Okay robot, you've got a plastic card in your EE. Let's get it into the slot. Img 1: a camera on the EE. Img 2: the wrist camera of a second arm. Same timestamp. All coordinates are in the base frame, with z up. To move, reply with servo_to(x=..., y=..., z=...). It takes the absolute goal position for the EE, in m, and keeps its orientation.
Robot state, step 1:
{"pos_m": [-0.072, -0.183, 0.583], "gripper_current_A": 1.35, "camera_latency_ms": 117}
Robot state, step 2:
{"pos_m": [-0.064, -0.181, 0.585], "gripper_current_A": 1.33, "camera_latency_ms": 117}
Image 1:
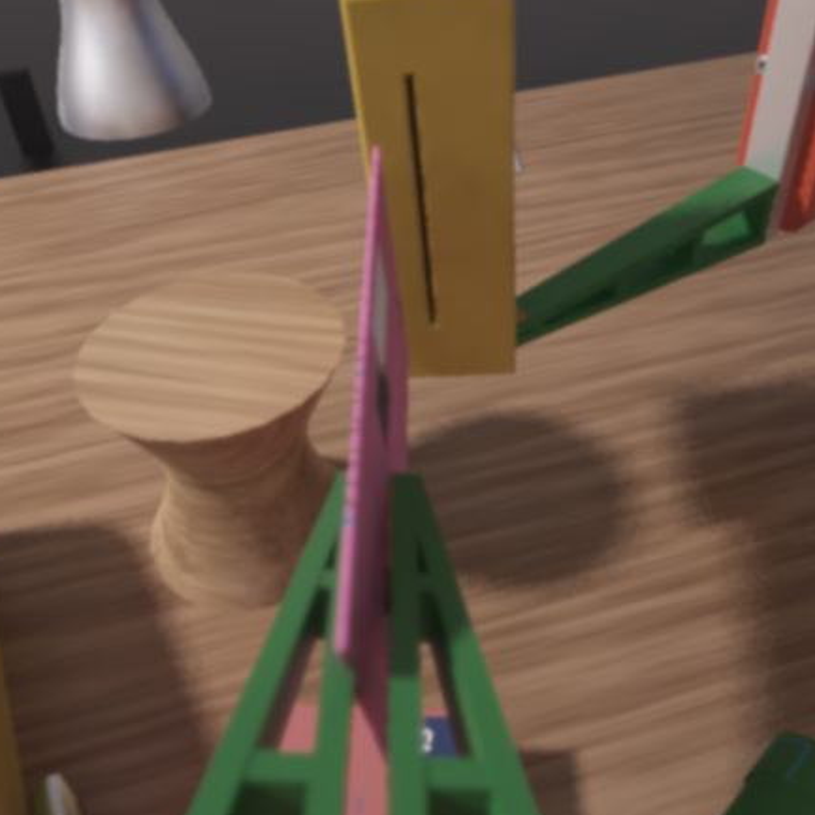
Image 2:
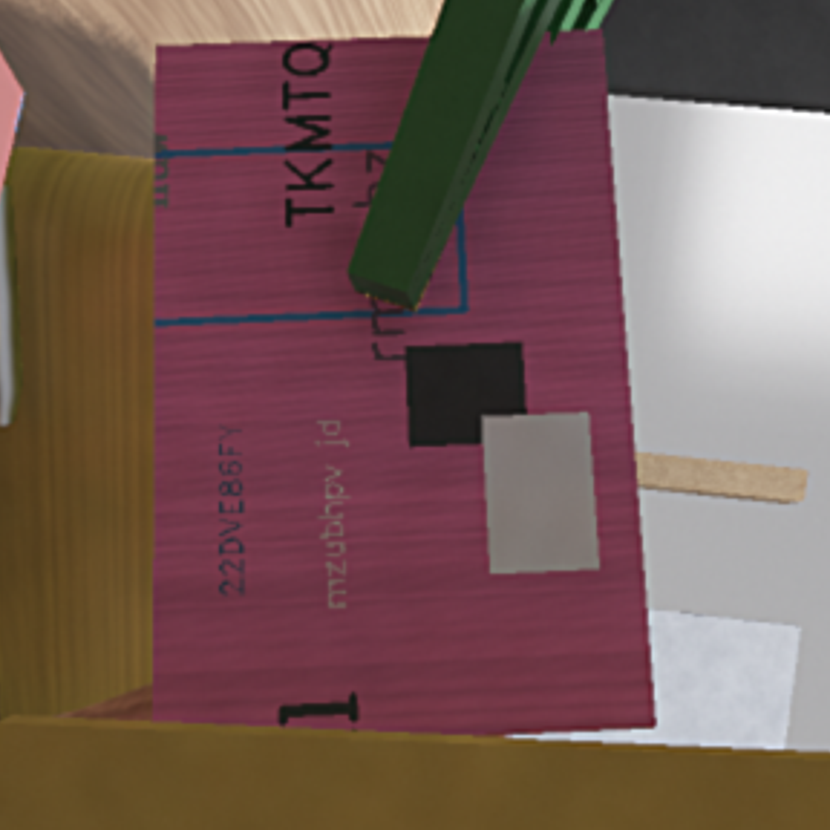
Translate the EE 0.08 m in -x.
servo_to(x=-0.144, y=-0.181, z=0.585)
